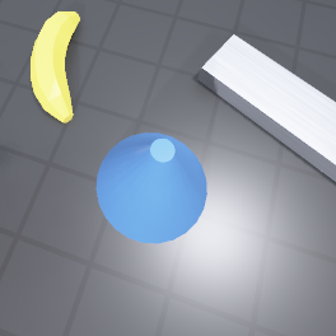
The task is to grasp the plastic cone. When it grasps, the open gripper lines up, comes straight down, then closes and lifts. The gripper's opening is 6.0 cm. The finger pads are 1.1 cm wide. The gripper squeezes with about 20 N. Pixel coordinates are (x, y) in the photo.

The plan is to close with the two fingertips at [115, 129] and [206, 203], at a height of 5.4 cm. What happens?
It's held firmly, and lifts cleanly.
